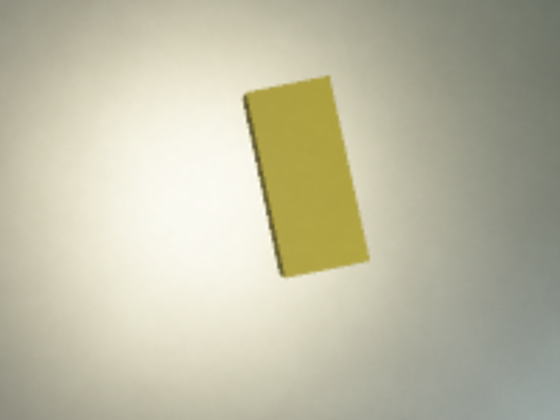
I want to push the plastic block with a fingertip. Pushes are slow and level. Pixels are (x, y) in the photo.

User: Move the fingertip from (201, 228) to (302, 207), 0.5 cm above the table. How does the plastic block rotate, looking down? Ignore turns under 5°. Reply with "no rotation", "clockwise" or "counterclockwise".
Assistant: counterclockwise
